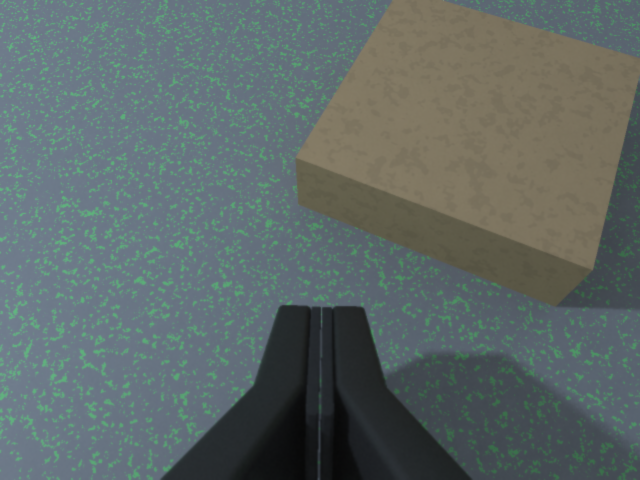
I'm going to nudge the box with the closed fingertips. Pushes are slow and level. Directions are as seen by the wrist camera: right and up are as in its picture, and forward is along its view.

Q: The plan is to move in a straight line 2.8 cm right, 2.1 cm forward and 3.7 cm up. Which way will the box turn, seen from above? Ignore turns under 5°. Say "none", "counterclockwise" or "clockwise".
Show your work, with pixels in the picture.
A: The push goes from [320, 353] to [432, 186].
In the picture, it goes mostly up.
The center of mass is at [470, 132]. Projected to the push's height, it's at [474, 119].
The push's line passes through the center of mass.
Pushing up, through the center of mass, slides it with almost no turn.
Answer: none
